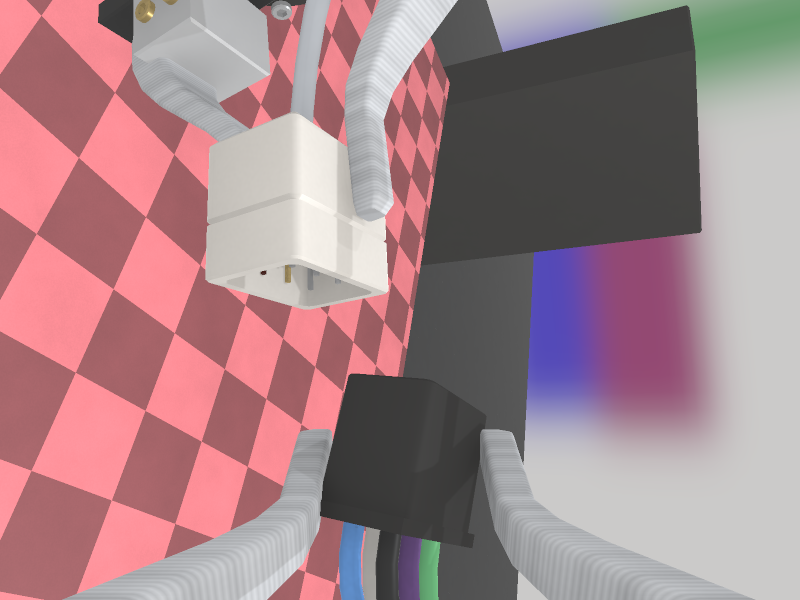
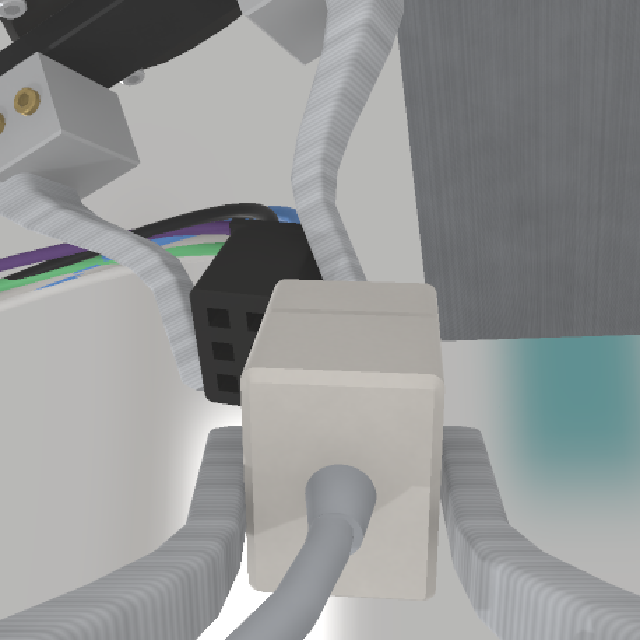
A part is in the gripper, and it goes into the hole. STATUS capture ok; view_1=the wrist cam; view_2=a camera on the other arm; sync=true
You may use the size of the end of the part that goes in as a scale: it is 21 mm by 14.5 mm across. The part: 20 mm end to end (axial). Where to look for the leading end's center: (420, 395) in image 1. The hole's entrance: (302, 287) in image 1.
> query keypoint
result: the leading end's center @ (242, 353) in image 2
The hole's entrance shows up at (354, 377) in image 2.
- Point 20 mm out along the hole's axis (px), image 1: (303, 409)
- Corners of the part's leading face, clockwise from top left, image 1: (345, 372), (432, 378), (489, 416), (412, 408)
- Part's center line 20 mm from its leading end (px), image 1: (394, 530)
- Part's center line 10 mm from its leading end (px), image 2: (263, 315)
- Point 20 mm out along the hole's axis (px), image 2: (362, 312)
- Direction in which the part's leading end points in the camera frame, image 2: [-0.25, 0.49, -0.83]
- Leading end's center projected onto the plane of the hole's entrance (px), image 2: (215, 420)
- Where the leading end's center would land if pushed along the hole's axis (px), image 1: (414, 277)
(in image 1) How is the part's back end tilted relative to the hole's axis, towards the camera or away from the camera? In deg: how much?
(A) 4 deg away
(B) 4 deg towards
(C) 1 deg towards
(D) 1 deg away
B
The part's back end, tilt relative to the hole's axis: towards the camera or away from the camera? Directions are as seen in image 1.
Towards
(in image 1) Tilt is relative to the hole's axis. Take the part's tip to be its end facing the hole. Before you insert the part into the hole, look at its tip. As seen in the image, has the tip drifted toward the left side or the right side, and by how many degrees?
The right side, 15 degrees
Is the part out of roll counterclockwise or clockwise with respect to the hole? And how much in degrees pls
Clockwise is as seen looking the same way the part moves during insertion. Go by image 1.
Clockwise, 1 deg
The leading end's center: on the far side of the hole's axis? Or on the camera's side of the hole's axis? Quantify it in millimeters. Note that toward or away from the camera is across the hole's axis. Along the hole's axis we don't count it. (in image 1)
Camera's side, 4.2 mm
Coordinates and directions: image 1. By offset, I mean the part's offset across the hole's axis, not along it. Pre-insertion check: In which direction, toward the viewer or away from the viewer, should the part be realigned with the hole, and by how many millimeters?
Away from the viewer, 4.2 mm
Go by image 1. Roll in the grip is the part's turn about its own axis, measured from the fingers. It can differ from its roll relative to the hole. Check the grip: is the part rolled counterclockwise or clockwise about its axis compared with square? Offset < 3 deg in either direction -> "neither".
Counterclockwise
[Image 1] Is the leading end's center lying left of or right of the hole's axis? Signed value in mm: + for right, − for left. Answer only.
18.4
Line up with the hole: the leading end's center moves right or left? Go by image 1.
Left
